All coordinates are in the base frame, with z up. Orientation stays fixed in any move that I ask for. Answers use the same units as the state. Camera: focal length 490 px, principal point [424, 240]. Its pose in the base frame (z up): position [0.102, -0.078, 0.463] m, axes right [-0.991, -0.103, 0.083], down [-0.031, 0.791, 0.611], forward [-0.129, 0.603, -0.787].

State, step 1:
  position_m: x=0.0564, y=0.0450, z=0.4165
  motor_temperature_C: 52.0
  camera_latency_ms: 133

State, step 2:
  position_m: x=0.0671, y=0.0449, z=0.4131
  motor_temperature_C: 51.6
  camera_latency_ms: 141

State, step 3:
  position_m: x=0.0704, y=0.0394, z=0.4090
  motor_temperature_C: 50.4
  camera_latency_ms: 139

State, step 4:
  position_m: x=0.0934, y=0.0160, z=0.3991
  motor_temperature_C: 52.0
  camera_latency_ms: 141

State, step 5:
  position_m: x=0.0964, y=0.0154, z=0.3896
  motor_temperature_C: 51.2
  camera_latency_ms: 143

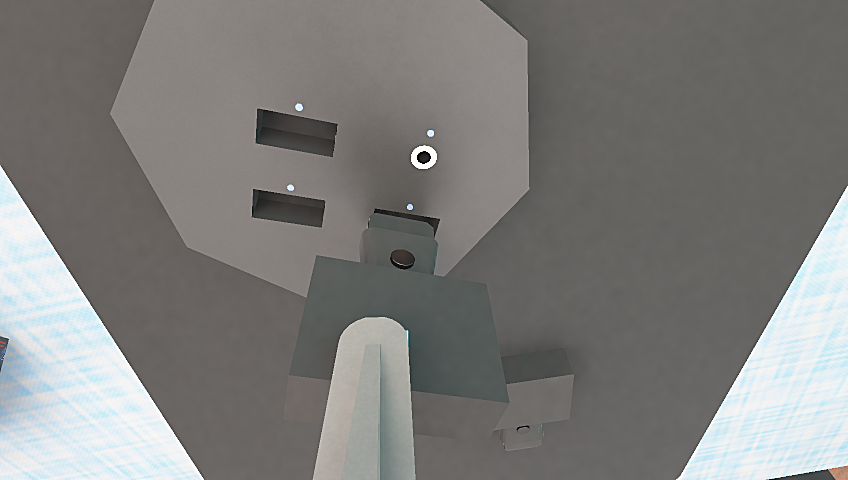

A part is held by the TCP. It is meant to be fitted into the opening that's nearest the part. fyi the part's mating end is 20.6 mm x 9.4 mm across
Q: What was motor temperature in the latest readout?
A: 51.2 C
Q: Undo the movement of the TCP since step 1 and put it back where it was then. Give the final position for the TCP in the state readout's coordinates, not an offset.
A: x=0.0564, y=0.0450, z=0.4165
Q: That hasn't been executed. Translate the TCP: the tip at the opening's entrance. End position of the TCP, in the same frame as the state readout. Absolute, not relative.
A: x=0.0943, y=0.0170, z=0.3871
